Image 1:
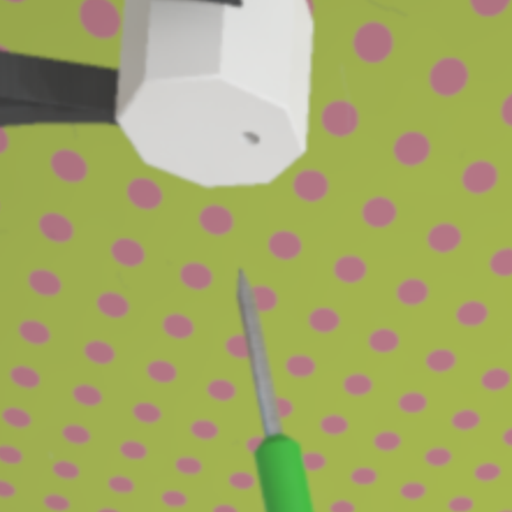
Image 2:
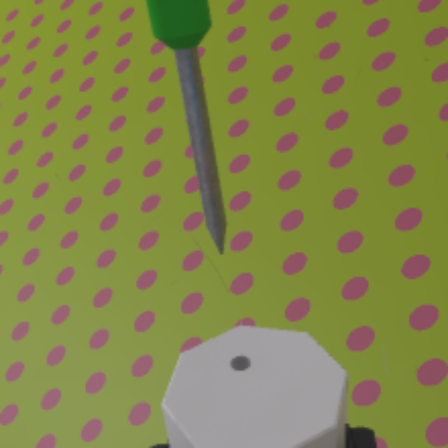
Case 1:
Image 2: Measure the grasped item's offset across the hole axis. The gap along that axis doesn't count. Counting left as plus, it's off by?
1 mm

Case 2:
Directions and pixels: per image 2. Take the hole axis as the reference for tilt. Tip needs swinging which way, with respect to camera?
Away from the camera.

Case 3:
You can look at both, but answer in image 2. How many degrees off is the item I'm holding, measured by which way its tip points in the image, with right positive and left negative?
3.5°
